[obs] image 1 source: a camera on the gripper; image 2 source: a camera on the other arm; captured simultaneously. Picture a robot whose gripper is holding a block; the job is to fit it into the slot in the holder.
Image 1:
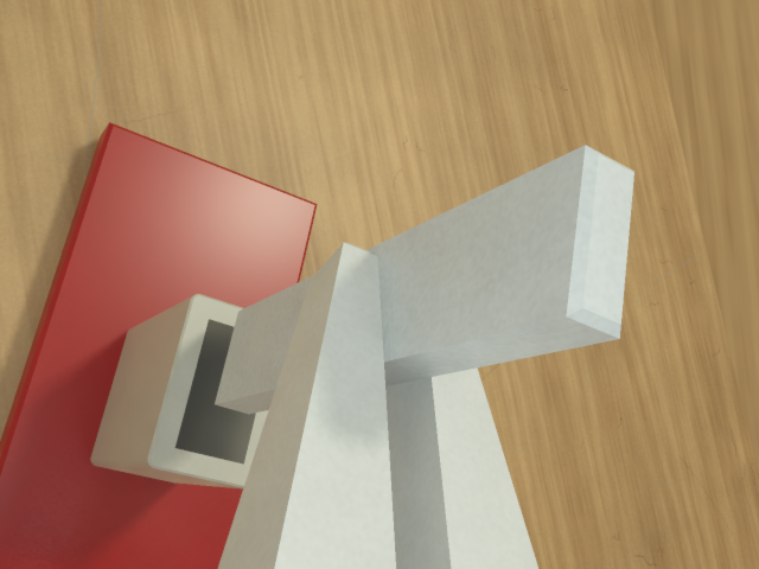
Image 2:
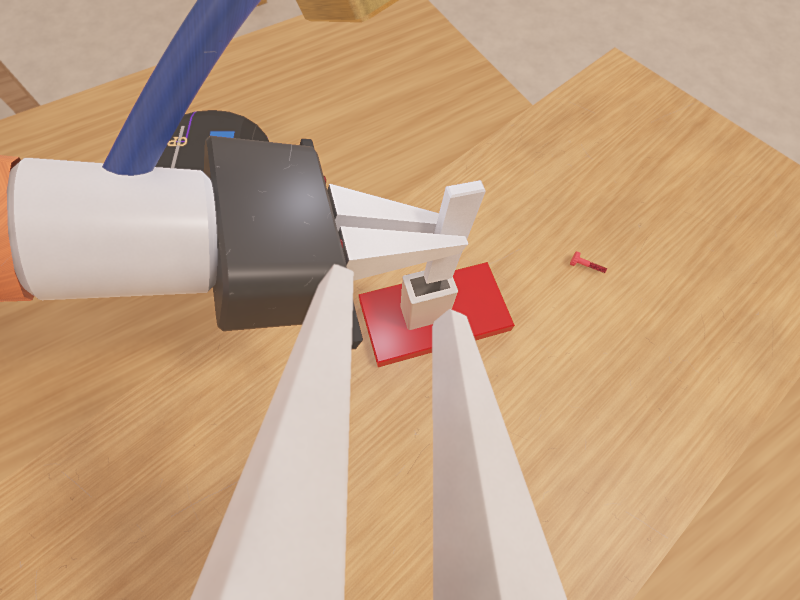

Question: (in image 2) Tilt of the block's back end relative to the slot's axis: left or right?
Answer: right
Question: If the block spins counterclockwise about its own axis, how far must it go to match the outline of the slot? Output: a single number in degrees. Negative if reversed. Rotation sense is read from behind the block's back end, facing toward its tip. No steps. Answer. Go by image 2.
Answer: 1
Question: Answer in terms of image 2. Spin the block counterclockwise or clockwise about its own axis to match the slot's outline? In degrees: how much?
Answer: counterclockwise, 1°
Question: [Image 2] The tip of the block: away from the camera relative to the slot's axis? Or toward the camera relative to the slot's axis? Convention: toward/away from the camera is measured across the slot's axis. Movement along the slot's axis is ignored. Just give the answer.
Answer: away
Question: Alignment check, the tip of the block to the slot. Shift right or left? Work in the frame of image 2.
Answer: left
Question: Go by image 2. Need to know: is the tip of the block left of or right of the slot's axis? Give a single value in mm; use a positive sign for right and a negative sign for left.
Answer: 3.8
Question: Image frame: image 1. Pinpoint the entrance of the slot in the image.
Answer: (226, 391)
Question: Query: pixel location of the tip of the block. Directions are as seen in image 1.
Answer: (241, 362)
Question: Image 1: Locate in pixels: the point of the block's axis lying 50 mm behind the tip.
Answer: (389, 312)
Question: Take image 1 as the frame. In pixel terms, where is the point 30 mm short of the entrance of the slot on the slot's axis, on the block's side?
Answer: (294, 378)
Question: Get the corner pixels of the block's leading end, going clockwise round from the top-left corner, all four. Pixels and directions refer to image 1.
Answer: (239, 318), (263, 326), (243, 408), (218, 401)
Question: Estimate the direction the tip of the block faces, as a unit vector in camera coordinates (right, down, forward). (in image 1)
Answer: [-0.51, 0.21, 0.83]
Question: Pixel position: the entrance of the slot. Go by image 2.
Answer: (430, 283)
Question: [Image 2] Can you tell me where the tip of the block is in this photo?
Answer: (437, 277)
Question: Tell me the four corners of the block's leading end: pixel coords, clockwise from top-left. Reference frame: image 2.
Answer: (425, 276), (447, 271), (449, 277), (427, 282)
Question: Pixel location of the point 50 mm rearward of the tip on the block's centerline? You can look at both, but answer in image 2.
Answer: (451, 233)
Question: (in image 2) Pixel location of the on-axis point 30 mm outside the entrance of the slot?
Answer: (434, 260)
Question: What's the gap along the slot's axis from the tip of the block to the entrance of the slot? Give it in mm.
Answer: 6.0 mm
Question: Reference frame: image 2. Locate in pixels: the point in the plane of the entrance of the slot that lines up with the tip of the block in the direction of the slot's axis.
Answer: (436, 281)
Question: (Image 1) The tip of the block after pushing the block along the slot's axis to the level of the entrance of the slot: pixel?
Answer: (229, 366)
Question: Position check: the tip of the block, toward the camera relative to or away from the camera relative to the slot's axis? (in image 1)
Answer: away
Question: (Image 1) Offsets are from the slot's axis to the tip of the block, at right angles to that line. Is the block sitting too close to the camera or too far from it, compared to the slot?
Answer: Too far
